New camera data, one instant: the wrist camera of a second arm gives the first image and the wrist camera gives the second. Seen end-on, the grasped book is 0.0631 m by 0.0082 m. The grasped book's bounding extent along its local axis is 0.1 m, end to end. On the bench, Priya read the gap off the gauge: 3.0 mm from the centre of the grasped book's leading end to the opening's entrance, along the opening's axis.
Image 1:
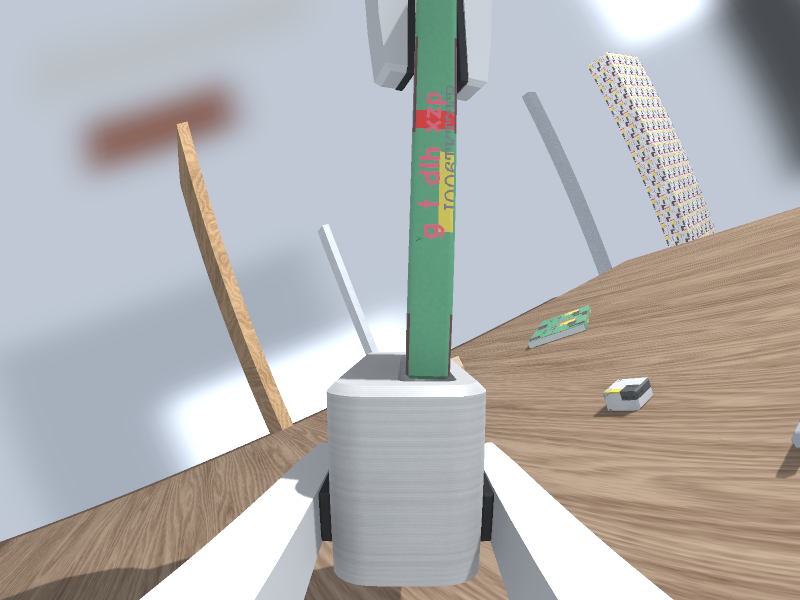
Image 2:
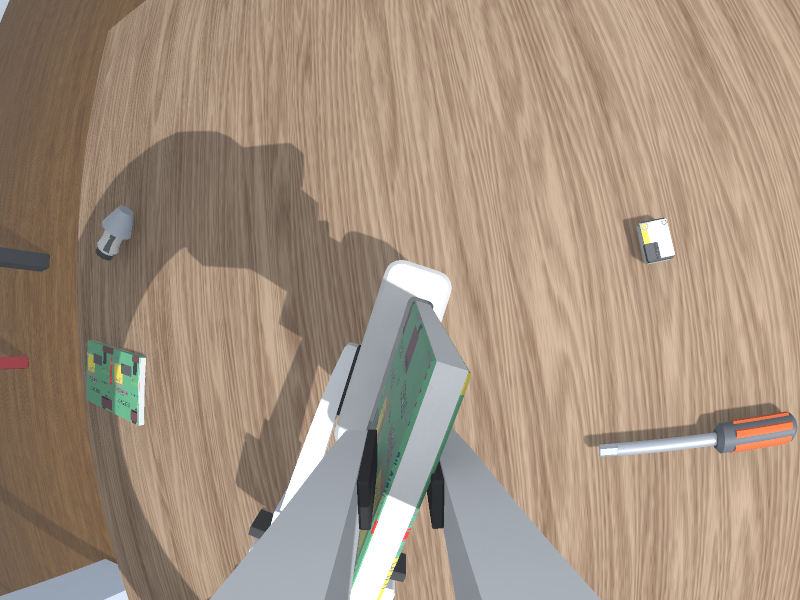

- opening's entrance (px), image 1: [421, 364]
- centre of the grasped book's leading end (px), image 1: [422, 352]
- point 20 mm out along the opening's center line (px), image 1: [421, 284]
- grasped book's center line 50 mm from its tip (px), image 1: [427, 154]
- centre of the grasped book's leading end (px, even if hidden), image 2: [398, 375]
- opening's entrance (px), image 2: [398, 373]
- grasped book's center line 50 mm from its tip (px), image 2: [398, 419]
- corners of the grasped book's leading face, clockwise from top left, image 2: [414, 300], [430, 306], [383, 443], [368, 438]
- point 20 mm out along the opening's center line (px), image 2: [398, 383]
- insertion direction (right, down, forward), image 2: [-0.02, -0.03, 1.00]
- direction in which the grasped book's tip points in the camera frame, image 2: [-0.02, -0.12, 0.99]
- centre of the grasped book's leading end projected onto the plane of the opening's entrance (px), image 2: [398, 373]
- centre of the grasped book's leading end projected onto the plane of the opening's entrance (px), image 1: [422, 364]

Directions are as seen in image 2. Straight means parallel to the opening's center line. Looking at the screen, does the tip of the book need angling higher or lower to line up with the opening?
Lower

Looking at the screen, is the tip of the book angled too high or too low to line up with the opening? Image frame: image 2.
Too high

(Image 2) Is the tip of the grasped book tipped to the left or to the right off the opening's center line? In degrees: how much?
0°

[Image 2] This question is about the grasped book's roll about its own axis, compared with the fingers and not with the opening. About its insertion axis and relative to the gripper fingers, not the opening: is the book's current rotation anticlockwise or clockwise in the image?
clockwise

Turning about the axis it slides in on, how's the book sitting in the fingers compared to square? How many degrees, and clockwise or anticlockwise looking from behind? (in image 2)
19 degrees clockwise
